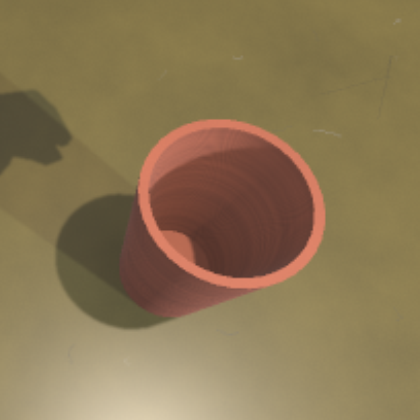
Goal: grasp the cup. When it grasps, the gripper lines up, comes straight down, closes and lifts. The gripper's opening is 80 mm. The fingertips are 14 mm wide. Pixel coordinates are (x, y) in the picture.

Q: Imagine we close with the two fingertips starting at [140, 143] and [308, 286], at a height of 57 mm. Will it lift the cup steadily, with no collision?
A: Yes
